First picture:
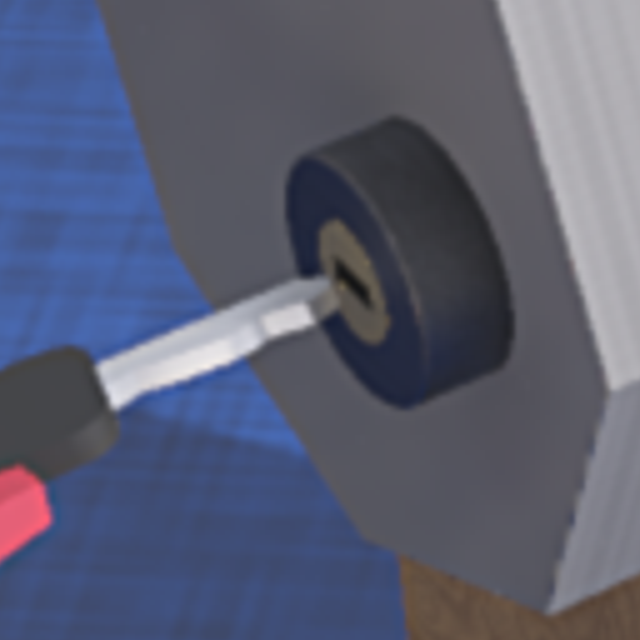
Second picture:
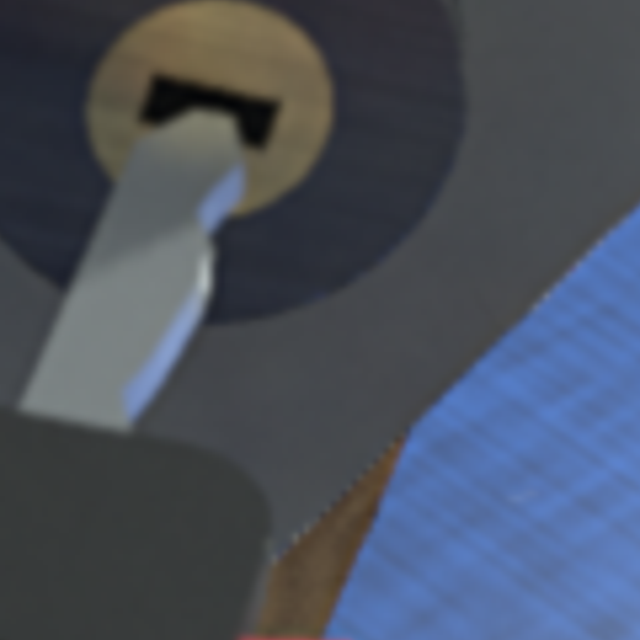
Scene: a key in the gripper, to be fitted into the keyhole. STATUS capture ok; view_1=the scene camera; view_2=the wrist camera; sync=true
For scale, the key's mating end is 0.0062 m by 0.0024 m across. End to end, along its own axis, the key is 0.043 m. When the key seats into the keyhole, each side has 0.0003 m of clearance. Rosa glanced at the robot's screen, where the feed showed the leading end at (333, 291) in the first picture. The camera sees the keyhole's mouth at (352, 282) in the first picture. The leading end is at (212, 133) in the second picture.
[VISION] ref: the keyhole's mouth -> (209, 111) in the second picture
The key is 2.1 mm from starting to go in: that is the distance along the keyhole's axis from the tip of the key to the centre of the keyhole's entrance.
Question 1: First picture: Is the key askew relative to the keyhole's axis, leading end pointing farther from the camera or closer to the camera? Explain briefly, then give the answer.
If it were straight, the key would be seen about 69° from end-on
It's seen about 88° from end-on
Its tail end leans 88 - 69 = 19° farther from the camera, so its leading end points closer to the camera
So: closer
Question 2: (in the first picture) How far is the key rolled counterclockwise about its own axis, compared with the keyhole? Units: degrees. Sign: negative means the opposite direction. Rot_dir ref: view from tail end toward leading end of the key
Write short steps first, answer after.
Across its leading end, its midline runs from (329, 281) to (338, 302)
Matched to the keyhole, that would run from (330, 282) to (337, 300)
So it's rolled about 14° counterclockwise
So: 14
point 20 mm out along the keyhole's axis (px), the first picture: (167, 362)
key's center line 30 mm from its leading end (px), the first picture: (39, 417)
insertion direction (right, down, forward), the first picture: [0.85, -0.37, 0.39]
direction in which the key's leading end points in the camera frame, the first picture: [0.92, -0.39, 0.07]
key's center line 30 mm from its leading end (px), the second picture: (39, 554)
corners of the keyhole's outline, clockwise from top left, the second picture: (152, 69), (284, 100), (266, 152), (135, 122)
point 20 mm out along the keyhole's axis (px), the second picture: (231, 337)
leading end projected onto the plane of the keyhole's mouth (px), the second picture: (210, 112)
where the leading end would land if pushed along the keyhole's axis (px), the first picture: (353, 283)
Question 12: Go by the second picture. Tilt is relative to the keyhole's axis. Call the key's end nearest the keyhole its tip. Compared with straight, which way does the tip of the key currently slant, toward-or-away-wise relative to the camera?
Toward the camera
